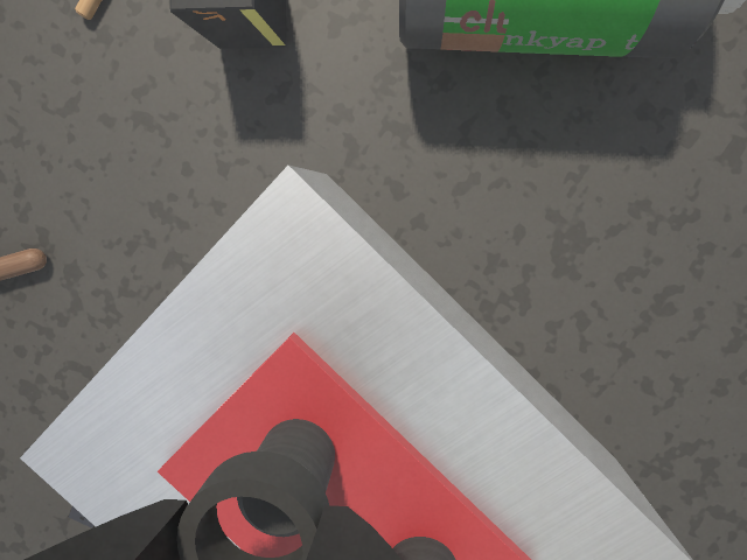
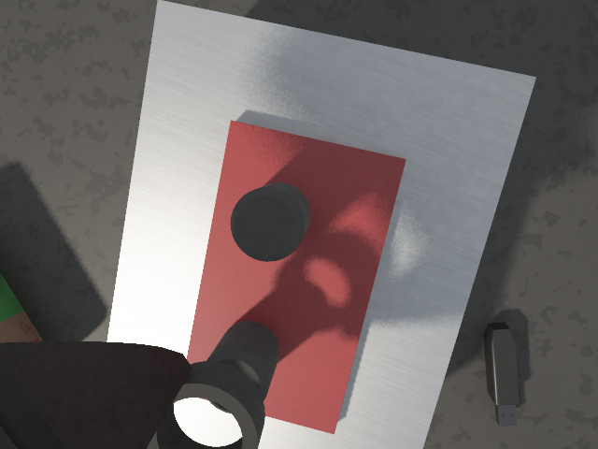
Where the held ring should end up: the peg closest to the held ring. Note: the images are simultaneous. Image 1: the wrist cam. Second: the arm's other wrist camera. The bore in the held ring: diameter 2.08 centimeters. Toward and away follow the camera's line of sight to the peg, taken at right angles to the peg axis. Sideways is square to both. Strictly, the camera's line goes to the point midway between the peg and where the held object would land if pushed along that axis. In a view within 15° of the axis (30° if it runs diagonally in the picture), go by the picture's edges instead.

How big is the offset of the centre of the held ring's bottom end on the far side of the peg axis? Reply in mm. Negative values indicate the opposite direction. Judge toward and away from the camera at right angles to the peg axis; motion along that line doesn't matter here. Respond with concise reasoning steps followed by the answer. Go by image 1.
Image 1: leading end at (265,512), peg at (276,502)
Image 2: leading end at (212,410), peg at (232,385)
Let g be the gap along the axis, d the offset away from image 1's camera, and s the offset to the right in image 1
s ≈ -1.4 mm
In image 1 it looks 2.7 mm out along the axis: 0.56 g + 0.83 d + 0.01 s = 2.7
In image 2 it looks 7.5 mm out along the axis: 0.54 g - 0.46 d - 0.7 s = 7.5
Solving: g = 9.4 mm, d = -3.1 mm
=> -3.1
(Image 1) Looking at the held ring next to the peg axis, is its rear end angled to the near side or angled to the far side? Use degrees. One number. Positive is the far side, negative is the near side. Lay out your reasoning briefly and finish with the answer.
If it were straight, the held ring would be seen about 35° from end-on
It's seen about 36° from end-on
Its rear end leans 36 - 35 = 1° to the far side, so its leading end points to the near side
=> +1
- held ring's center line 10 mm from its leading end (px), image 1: (250,543)
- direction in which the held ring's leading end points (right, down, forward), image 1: [0.09, -0.17, 0.98]
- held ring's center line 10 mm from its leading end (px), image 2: (200,435)
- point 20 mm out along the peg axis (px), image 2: (210,430)
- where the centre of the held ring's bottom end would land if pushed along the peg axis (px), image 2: (222,391)
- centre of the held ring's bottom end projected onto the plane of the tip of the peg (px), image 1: (276,488)
